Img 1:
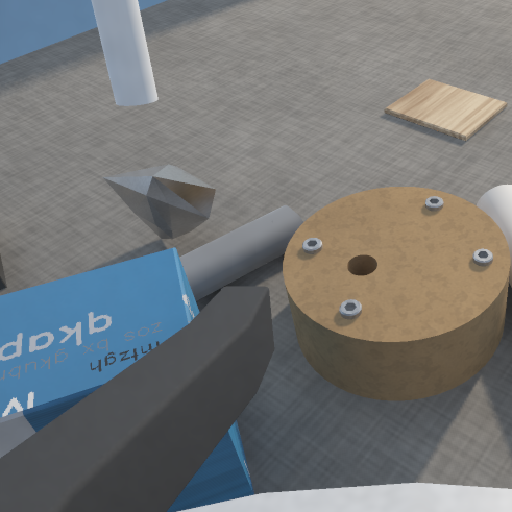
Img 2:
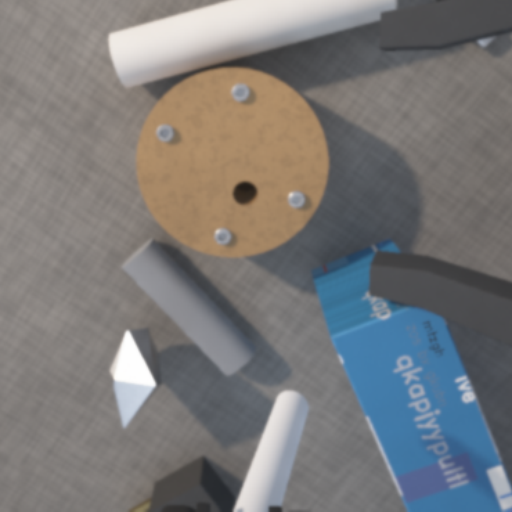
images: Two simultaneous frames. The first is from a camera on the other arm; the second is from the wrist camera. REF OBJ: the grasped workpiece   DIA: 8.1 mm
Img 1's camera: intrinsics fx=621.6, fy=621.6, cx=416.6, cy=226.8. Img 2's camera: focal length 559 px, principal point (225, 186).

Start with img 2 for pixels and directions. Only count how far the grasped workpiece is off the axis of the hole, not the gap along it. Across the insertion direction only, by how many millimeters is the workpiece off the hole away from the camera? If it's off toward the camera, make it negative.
+41.5 mm
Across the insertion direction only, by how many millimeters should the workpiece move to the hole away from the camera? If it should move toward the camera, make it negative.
-41.5 mm
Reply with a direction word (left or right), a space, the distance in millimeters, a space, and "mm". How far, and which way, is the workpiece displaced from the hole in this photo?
right 9.2 mm
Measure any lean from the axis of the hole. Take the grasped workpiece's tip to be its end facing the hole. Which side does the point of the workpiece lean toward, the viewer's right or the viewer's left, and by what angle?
The viewer's right, 15°
